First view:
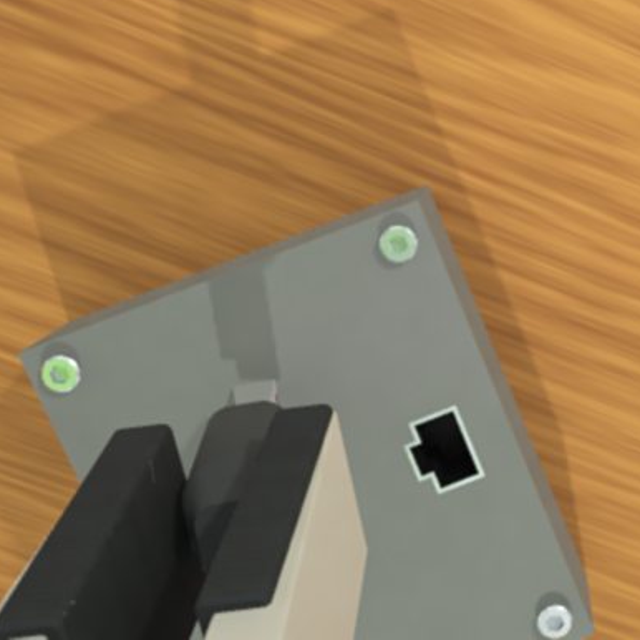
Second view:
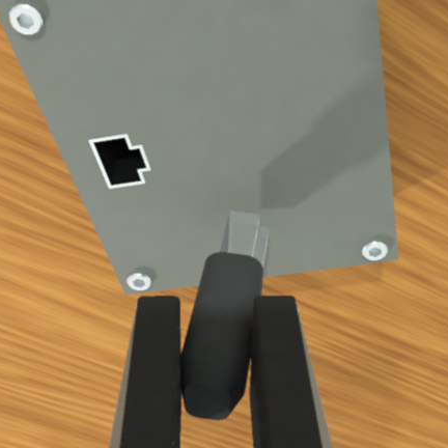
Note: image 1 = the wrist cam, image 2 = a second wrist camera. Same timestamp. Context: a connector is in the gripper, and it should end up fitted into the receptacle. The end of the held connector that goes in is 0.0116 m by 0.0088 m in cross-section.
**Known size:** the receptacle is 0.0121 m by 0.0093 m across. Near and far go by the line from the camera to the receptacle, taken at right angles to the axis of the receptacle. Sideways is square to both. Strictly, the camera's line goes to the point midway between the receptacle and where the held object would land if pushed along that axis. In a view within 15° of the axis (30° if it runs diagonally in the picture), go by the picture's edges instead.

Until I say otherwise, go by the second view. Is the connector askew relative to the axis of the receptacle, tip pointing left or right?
Right
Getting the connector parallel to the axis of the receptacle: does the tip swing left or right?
Left
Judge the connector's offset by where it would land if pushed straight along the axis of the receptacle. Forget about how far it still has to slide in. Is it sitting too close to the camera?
No
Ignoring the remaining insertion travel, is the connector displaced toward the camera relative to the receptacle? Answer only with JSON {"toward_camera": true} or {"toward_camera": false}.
{"toward_camera": false}
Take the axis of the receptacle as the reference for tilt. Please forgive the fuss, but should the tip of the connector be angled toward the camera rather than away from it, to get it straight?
Yes
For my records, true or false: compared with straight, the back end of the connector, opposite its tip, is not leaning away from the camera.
True
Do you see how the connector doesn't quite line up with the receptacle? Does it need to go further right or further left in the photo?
It needs to go further left.
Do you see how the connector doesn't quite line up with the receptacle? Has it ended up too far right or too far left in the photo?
It's ended up too far right.
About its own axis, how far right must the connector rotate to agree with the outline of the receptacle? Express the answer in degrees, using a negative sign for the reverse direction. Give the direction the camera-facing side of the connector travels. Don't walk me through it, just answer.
-14
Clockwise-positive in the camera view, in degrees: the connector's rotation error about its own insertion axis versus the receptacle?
14°
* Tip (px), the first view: x=259, y=416
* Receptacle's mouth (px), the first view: x=446, y=449
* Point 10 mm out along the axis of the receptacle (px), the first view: x=443, y=470
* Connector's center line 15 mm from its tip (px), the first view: x=252, y=448
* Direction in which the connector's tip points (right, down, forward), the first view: [-0.21, -0.18, 0.96]
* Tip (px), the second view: x=243, y=231
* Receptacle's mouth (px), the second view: x=117, y=162
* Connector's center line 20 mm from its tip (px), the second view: x=230, y=294
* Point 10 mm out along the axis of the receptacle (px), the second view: x=111, y=191
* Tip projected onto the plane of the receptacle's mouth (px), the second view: x=244, y=210
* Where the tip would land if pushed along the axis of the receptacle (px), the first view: x=268, y=403
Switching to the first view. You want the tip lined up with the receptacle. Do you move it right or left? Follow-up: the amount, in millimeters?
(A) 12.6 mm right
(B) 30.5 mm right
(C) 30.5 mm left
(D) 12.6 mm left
B
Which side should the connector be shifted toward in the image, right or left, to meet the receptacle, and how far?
Right, 30.5 mm
